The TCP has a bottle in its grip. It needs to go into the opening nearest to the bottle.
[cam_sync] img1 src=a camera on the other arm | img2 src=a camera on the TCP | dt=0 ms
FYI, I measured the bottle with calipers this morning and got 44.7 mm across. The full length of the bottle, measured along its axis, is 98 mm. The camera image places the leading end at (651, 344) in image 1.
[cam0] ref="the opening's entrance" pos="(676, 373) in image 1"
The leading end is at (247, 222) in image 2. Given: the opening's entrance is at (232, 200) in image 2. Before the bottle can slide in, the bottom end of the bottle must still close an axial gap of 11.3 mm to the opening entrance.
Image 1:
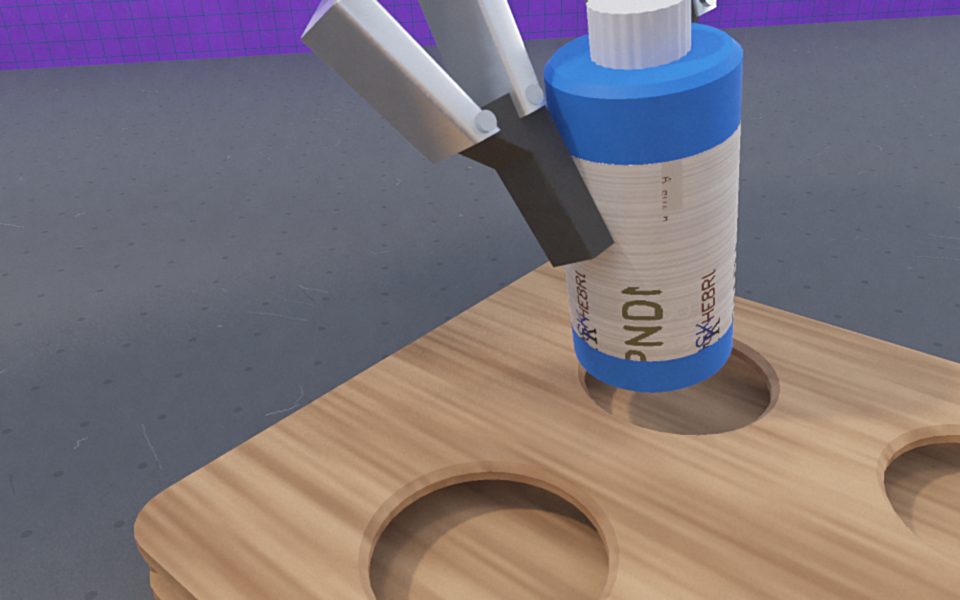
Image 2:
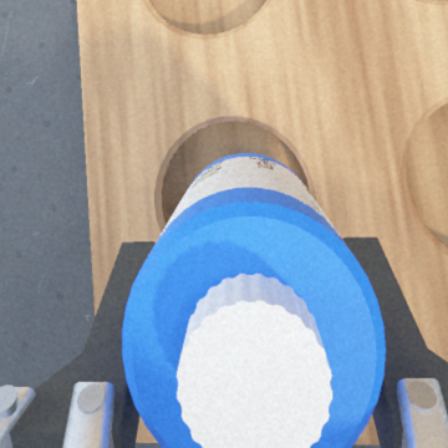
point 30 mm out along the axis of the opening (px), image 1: (685, 284)
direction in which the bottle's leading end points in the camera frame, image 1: [0.15, 0.80, 0.57]
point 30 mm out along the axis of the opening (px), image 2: (214, 219)
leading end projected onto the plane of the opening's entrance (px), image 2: (252, 214)
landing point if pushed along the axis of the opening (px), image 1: (648, 377)
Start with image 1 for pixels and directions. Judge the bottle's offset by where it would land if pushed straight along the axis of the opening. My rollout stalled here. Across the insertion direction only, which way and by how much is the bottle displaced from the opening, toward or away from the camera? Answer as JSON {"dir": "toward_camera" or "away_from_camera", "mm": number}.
{"dir": "toward_camera", "mm": 3.5}
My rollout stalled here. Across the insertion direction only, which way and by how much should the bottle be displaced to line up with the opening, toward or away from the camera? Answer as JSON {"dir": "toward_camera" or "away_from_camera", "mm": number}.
{"dir": "away_from_camera", "mm": 3.5}
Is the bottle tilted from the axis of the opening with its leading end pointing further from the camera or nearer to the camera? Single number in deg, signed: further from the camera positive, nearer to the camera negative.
8
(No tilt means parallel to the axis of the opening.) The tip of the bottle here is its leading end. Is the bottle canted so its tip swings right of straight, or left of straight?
Right
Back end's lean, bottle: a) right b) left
b
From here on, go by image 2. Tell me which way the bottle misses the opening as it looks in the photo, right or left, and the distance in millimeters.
Right, 7.2 millimeters
